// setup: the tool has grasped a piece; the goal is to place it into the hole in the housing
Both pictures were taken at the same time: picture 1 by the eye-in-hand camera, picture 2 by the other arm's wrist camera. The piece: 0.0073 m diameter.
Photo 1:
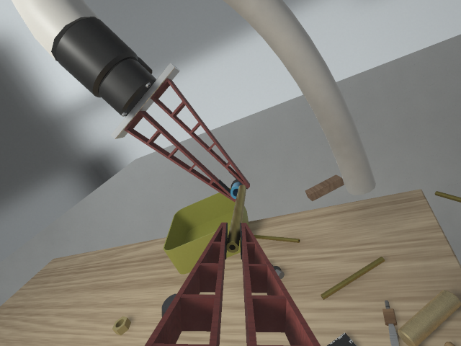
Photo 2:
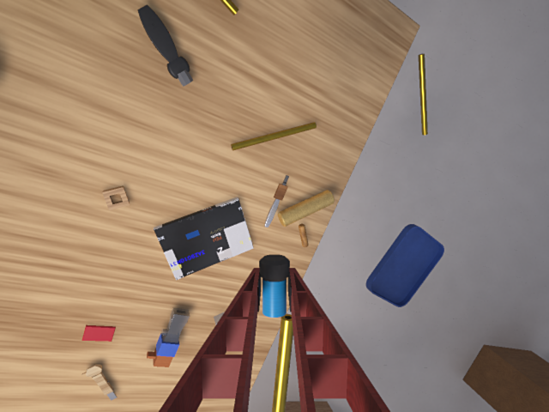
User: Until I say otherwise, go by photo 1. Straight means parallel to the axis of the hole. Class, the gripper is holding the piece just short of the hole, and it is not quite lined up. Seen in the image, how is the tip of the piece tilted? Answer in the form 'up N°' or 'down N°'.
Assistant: up 6.5°
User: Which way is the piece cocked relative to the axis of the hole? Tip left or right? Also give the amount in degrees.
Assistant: right, 0.4 degrees
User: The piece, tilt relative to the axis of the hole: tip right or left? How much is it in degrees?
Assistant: right, 0.4 degrees
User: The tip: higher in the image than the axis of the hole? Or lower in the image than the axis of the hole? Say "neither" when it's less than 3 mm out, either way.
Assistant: higher
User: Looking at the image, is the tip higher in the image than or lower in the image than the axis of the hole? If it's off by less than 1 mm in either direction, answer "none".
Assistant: higher
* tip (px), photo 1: [242, 188]
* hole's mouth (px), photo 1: [237, 192]
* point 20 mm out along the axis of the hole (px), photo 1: [235, 198]
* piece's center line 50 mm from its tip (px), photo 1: [238, 210]
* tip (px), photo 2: [288, 317]
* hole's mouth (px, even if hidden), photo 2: [274, 312]
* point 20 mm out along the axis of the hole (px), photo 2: [274, 348]
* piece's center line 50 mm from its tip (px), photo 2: [279, 399]
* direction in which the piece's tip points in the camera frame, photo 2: [0.09, -0.98, -0.19]
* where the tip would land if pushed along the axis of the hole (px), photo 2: [288, 311]
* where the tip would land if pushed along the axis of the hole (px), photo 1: [242, 187]
